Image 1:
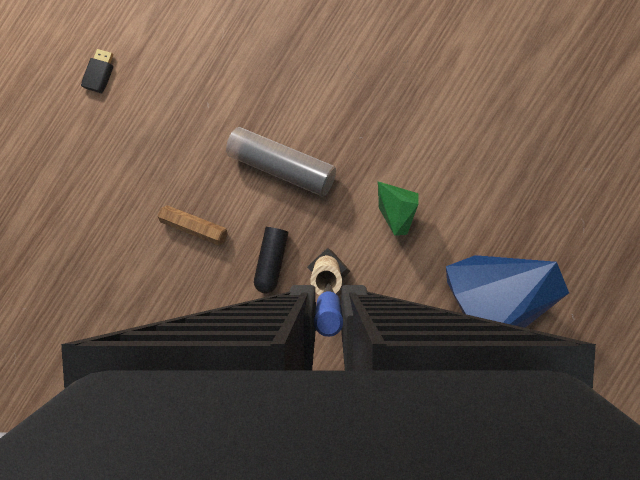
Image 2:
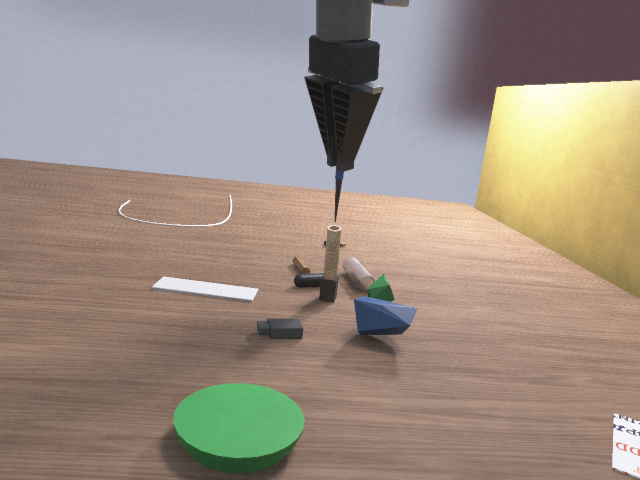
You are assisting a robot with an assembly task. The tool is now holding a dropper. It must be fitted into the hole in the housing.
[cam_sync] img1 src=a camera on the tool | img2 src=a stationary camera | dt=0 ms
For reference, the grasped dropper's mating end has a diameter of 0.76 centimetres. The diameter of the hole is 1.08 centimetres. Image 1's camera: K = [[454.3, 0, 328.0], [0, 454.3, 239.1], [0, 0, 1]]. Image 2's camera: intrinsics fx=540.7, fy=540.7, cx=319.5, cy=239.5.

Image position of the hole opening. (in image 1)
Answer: (326, 280)

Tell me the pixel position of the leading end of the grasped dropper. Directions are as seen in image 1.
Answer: (328, 285)

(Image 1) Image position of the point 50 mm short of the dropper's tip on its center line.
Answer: (328, 302)

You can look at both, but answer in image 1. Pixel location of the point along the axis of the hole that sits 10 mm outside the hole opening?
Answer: (326, 283)

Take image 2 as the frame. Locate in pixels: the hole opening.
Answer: (334, 228)

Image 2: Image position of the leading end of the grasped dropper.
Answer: (335, 221)

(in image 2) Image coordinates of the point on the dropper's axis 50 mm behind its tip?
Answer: (339, 180)

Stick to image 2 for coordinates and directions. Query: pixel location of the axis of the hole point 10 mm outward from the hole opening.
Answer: (335, 220)

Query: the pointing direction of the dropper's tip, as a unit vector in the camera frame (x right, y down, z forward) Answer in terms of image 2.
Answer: [-0.07, 0.89, 0.45]

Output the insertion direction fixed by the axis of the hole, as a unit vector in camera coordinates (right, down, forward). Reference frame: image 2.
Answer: [-0.06, 0.89, 0.46]

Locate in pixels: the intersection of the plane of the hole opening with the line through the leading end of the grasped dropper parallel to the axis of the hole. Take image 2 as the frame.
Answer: (334, 228)

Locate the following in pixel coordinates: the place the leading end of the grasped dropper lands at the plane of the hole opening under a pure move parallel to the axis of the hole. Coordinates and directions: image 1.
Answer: (328, 282)

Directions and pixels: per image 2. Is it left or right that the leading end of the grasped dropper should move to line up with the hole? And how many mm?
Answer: 0 mm

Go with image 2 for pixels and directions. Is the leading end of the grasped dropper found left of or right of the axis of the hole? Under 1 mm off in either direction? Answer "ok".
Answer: ok

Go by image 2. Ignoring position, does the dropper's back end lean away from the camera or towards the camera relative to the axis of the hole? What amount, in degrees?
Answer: Away, 0.5 degrees
